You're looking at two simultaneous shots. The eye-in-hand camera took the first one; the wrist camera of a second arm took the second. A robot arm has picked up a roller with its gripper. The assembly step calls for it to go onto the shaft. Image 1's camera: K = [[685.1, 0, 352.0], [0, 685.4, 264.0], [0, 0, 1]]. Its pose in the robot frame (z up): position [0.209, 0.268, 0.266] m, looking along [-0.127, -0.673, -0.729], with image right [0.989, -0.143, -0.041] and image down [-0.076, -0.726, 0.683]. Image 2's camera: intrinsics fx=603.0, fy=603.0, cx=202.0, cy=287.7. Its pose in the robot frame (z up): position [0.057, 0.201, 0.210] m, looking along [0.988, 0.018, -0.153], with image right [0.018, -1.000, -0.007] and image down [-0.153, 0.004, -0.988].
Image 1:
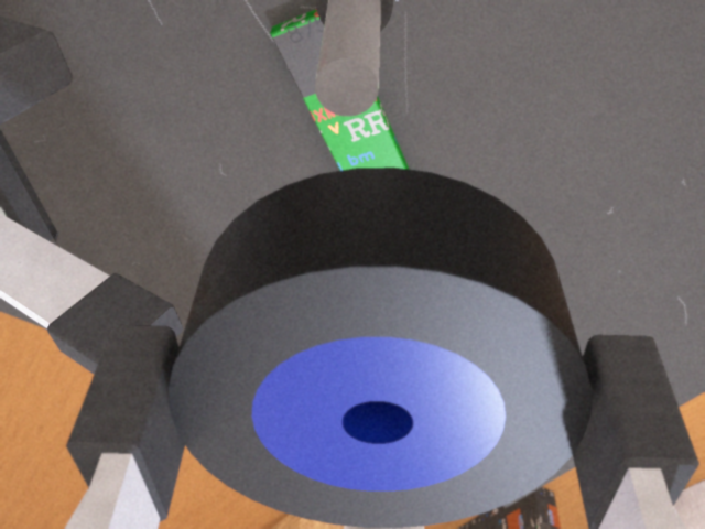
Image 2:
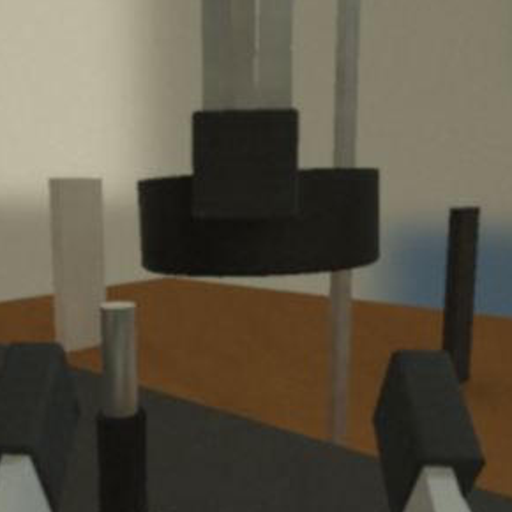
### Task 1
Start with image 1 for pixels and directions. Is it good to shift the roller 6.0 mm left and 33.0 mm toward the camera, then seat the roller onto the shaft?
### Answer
No. Swing the roller's rear end 2° away from the camera, pivoting on its leading end. Then make that move, and slide it straight on.
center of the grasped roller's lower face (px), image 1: (378, 315)
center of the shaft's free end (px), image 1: (346, 88)
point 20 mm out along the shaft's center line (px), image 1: (338, 177)
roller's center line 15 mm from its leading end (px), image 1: (377, 392)
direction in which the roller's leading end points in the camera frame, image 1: [0.03, -0.65, 0.76]
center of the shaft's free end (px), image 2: (117, 305)
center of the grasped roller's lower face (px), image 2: (258, 262)
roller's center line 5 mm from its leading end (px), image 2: (257, 241)
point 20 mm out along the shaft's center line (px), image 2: (115, 220)
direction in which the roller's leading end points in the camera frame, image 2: [0.04, 0.99, 0.14]
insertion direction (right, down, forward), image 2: [0.01, 0.99, 0.15]
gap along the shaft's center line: 9.9 mm
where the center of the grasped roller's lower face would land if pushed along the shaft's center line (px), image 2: (258, 304)
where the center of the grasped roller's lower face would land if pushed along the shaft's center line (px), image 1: (379, 270)
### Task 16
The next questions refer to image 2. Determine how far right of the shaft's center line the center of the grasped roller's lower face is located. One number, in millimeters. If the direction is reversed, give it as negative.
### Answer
33.5
